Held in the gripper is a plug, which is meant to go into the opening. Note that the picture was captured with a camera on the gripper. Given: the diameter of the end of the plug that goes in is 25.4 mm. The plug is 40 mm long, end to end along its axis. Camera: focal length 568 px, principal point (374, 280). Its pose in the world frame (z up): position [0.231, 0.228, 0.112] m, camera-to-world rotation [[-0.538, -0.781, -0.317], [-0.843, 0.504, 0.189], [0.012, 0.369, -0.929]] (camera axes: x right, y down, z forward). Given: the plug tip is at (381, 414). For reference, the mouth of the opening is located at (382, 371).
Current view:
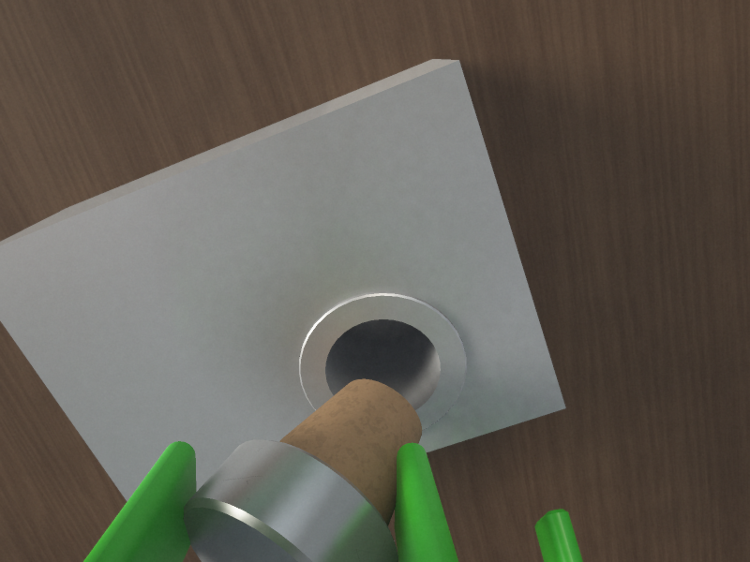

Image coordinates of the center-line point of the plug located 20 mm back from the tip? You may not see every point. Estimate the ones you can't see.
(329, 487)
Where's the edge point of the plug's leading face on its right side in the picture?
(422, 431)
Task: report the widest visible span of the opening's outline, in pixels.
115
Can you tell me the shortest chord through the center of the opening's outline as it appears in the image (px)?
99
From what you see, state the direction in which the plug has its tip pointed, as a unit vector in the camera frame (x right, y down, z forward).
[0.49, -0.51, 0.70]
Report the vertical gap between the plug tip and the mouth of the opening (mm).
8.9
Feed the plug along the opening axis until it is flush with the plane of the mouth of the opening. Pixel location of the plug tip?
(380, 391)
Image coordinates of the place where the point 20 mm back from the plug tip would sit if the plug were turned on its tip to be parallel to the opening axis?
(383, 480)
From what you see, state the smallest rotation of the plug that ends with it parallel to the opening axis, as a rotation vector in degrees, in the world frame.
[33, -5, 0]
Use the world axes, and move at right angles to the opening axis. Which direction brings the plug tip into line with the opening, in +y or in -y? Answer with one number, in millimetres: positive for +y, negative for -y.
-3.3
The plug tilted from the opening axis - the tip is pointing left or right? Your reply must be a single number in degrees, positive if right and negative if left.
31
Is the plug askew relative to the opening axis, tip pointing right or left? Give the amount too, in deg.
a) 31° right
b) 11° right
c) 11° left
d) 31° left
a
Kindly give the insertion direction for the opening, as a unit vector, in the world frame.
[0.00, 0.00, -1.00]
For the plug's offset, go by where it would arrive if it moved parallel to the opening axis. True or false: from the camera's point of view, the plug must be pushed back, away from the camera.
False
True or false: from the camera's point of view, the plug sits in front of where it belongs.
False
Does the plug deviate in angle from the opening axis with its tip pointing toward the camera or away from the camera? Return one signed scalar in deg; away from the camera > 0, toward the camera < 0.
-13
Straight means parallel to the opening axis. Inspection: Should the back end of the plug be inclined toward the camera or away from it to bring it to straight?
The back end should be inclined 13° toward the camera.
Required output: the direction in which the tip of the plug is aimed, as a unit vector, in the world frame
[-0.08, -0.54, -0.84]
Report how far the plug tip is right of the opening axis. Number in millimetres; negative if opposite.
-0.8
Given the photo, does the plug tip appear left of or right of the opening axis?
left
